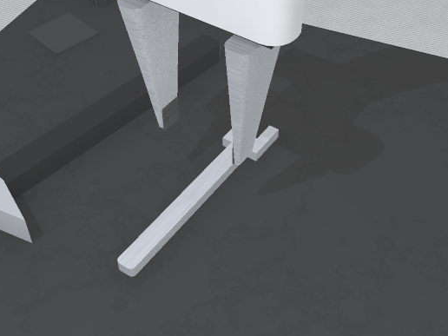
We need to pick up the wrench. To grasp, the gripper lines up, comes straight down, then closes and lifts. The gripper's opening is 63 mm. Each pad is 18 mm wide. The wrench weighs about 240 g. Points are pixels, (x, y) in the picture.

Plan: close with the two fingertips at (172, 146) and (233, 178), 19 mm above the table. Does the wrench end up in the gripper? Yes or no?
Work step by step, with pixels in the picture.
Way in: clear.
Between the pads: nothing. They close 9 mm short of it.
Answer: No
